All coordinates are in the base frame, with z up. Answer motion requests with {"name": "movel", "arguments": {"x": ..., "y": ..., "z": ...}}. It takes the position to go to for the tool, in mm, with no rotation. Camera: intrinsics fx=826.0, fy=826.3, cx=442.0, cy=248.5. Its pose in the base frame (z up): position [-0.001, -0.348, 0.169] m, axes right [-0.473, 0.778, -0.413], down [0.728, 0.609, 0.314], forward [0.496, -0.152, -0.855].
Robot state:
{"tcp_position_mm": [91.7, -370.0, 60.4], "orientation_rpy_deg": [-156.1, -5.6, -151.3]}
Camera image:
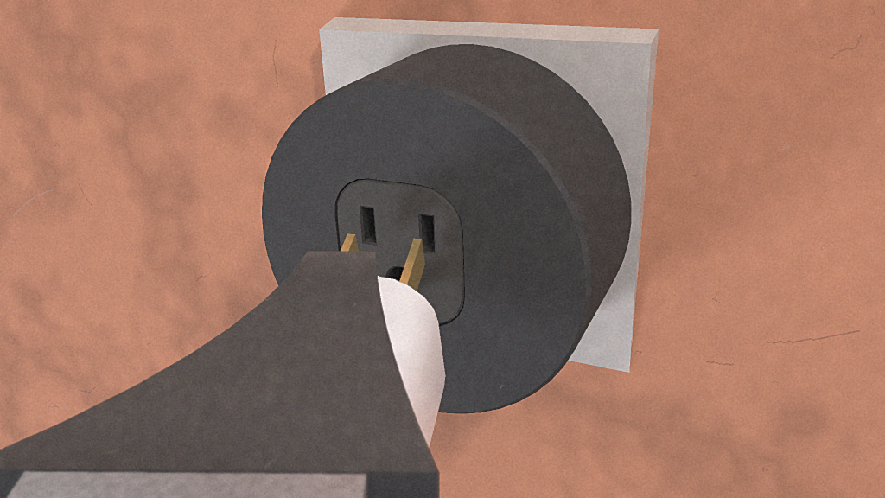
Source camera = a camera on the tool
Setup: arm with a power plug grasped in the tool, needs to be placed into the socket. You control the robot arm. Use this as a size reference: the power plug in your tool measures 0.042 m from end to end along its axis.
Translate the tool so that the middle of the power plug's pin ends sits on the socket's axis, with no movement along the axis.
{"name": "movel", "arguments": {"x": 90.6, "y": -370.6, "z": 60.5}}
